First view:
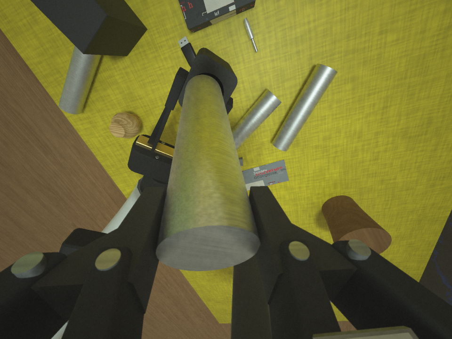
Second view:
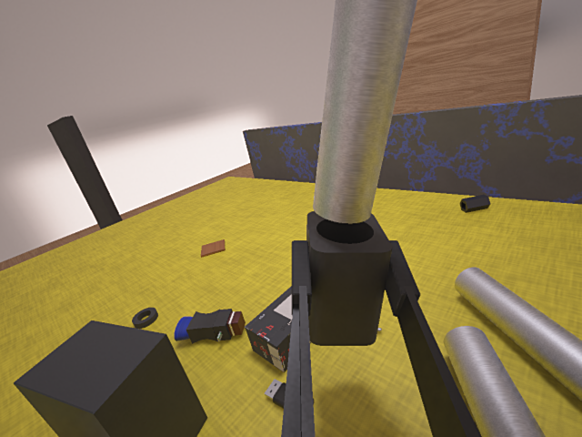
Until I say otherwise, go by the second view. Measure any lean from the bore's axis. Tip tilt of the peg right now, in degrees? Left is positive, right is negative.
+4°
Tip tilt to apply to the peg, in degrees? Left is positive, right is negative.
-4°
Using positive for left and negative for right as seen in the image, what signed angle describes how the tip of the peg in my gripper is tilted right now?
4°
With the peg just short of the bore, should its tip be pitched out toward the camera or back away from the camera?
Out toward the camera
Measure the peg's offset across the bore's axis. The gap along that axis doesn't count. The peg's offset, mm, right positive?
-2.6 mm
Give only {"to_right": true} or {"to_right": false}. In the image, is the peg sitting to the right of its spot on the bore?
{"to_right": false}
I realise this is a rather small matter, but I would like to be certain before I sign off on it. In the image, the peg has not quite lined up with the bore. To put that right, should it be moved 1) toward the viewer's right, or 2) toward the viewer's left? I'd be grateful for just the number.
1
